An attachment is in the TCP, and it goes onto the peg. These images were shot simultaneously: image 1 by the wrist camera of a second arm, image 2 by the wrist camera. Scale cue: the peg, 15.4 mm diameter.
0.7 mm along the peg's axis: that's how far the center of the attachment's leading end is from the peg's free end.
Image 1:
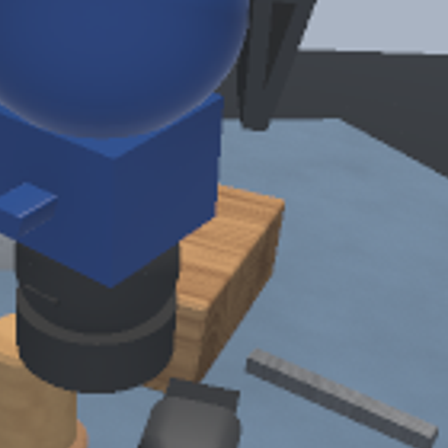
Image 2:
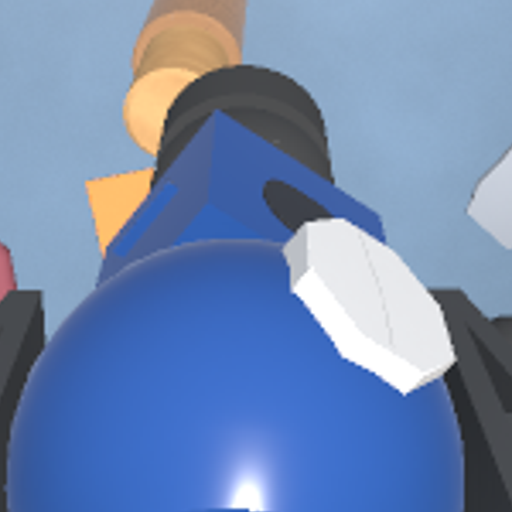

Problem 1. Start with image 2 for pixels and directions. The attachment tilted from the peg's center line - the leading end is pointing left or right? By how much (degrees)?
Left, 1 degree
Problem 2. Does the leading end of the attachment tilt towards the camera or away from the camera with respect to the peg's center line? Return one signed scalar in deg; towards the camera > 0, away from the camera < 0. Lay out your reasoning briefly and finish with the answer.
Leading end at x=244, y=139
50 mm back along its center line: x=236, y=402
If it were straight, that would be at x=228, y=381
The difference has a component of 20.7 px away from the camera
At about 8.71 px/mm, that's 20.7 / 8.71 = 2.4 mm
Its back end leans asin(2.4 / 50) = 3° that way, so its leading end points towards the camera
Answer: 3
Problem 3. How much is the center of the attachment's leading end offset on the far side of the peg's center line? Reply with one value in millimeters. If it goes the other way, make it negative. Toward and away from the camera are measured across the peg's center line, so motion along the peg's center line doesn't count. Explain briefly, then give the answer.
Image 2: leading end at x=244, y=139, peg at x=172, y=118
Image 1: leading end at x=95, y=344, peg at x=29, y=334
Let g be the gap along the axis, d the offset away from image 2's camera, and s the offset to the right in image 2
s ≈ 11.2 mm
In image 2 it looks 0.5 mm out along the axis: 0.44 g + 0.89 d - 0.09 s = 0.5
In image 1 it looks -1.9 mm out along the axis: 0.83 g - 0.54 d - 0.16 s = -1.9
Solving: g = 0.7 mm, d = 1.3 mm
Answer: 1.3
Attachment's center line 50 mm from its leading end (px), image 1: x=99, y=47
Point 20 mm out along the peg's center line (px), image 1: x=26, y=225
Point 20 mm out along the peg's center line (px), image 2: x=155, y=185
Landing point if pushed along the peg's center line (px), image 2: x=244, y=136
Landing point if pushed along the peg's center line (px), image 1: x=95, y=348
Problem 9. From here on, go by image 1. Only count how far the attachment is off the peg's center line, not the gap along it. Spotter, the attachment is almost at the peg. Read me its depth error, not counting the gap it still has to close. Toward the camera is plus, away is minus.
+4.1 mm
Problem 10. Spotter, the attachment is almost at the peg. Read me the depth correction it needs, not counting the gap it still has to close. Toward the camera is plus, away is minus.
-4.1 mm
